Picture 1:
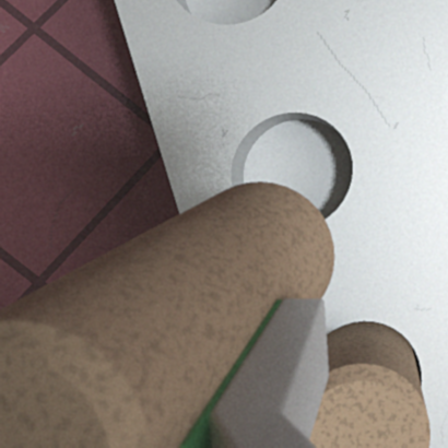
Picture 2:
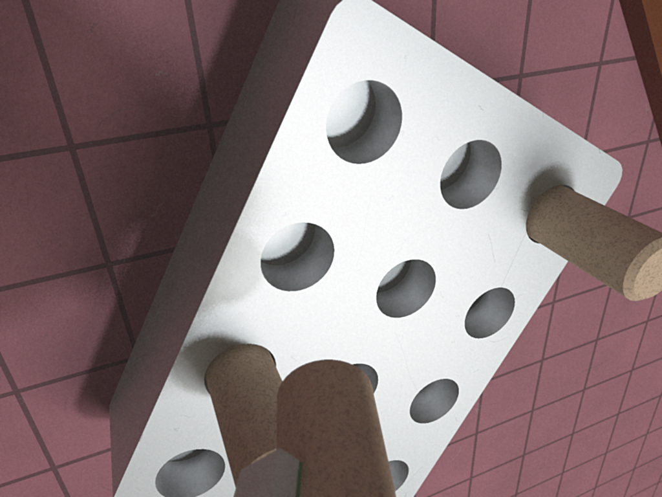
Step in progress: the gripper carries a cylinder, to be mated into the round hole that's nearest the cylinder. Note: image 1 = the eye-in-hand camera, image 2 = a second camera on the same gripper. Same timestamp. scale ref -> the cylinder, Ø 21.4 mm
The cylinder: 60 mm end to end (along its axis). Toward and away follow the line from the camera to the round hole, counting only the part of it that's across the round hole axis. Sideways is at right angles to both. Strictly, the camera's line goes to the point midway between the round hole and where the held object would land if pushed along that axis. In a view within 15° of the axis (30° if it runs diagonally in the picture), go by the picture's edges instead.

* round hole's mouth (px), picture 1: [292, 170]
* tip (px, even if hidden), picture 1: [264, 252]
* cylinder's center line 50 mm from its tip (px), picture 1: [68, 410]
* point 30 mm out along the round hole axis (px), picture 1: [276, 165]
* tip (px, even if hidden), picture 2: [324, 390]
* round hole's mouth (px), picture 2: [298, 257]
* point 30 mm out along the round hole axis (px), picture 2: [337, 314]
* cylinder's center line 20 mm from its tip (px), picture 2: [332, 464]
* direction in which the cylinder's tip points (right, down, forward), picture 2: [-0.09, -0.46, 0.88]
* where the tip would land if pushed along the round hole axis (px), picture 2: [270, 290]
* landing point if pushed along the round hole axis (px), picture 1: [292, 237]
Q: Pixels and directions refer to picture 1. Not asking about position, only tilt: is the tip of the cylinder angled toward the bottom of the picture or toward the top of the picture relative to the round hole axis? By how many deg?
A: up, 12°
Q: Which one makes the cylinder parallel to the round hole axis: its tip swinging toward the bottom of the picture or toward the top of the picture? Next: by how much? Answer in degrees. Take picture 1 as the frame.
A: down, 12°
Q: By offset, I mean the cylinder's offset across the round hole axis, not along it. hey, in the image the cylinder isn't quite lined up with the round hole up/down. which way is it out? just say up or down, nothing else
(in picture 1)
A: down
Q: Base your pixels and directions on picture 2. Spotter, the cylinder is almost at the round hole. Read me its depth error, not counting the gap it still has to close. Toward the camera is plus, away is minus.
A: -4.4 mm
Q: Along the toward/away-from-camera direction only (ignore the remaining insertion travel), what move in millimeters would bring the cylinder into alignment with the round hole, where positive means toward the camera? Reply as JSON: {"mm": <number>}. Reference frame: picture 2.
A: {"mm": 4.4}
